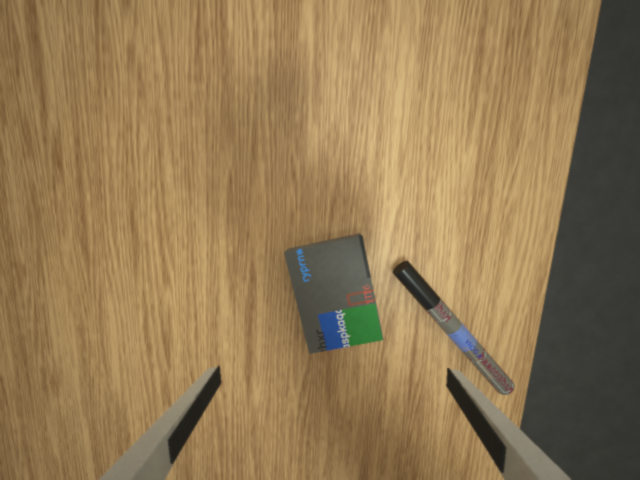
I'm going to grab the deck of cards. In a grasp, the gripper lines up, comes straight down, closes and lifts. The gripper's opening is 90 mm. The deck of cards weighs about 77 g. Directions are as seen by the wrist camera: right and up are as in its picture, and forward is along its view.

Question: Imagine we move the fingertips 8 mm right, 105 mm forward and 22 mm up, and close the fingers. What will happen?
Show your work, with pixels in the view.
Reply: Open fingertips: [280, 279] and [390, 279]
Their height above the table: 11 mm
Way in: clear.
The fingers overlap it by 7 mm from their tips.
Width at the pads: 64 mm
Once gripped, the pads press on it about 10° from head-on.
Weight: about 77 g
Center of mass: [334, 293], 13 mm horizontally from the middle of where it's gripped
The pads can hold that.
Answer: It's held firmly, and lifts cleanly.

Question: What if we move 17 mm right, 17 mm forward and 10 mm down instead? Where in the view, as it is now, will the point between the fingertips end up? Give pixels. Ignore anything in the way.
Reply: [365, 377]

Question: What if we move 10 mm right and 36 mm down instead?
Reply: [357, 464]

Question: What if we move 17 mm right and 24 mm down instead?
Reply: [373, 435]

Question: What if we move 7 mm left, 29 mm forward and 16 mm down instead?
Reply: [315, 375]
